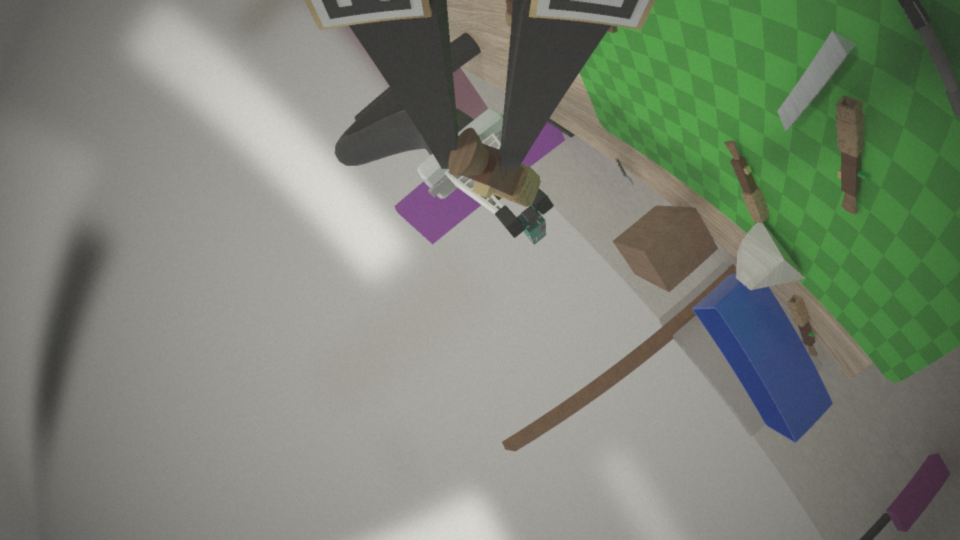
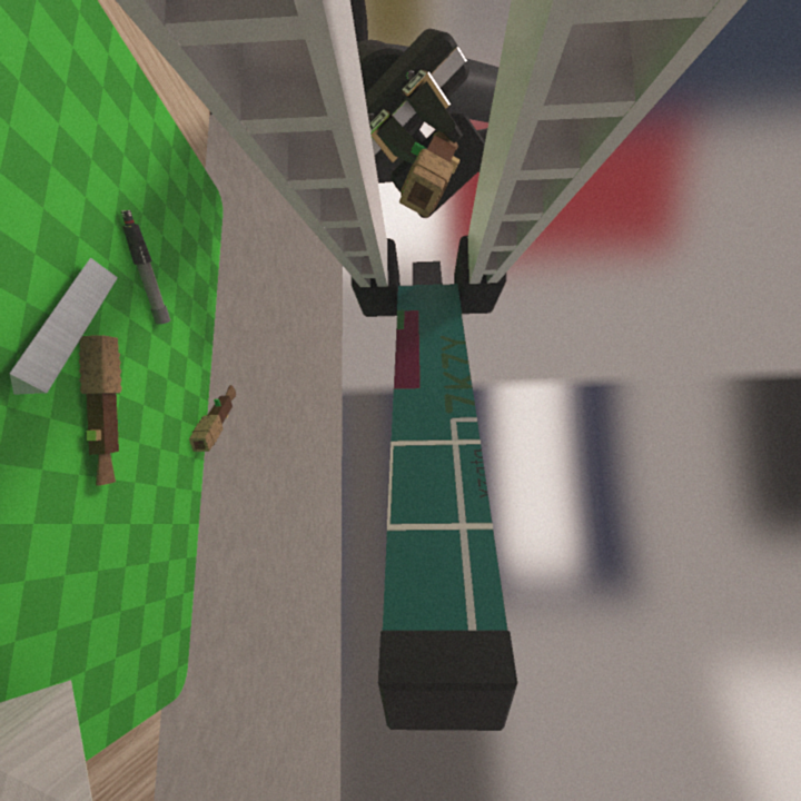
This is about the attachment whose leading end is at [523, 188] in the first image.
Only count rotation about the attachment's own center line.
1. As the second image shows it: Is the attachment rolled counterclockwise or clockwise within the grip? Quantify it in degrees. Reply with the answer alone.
Counterclockwise, 23°
